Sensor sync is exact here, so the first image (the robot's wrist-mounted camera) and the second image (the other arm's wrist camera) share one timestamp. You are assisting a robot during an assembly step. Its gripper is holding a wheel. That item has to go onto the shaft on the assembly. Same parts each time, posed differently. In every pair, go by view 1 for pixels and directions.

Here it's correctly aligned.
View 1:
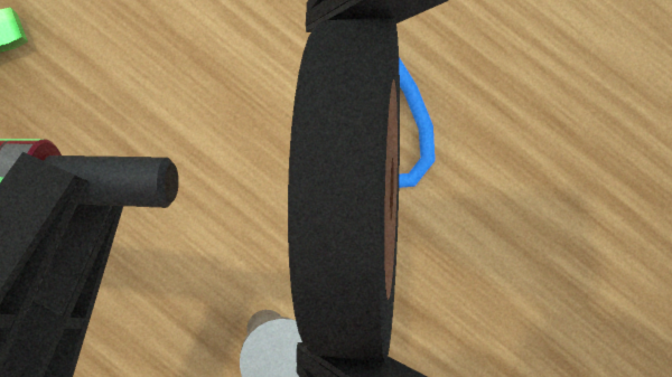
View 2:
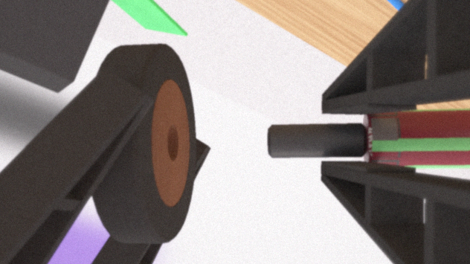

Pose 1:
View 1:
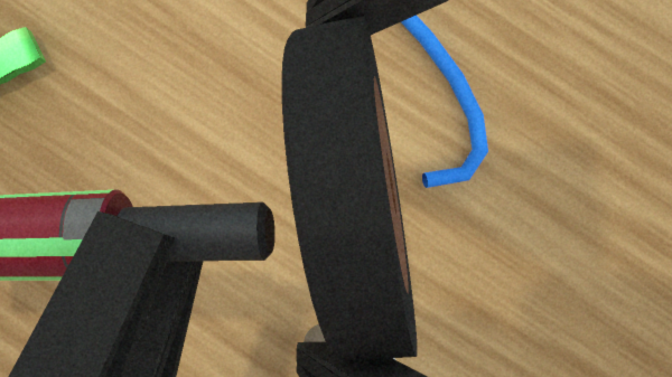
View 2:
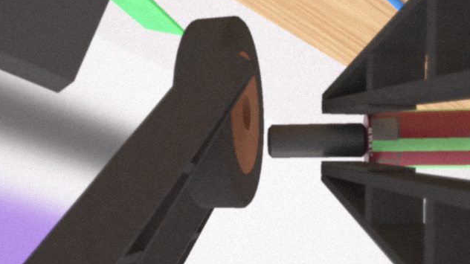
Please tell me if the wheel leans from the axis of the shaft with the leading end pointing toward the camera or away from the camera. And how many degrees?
0.2° toward
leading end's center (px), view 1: (319,193)
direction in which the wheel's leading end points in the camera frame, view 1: [-0.94, 0.15, 0.31]
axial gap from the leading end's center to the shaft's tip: 6.2 mm
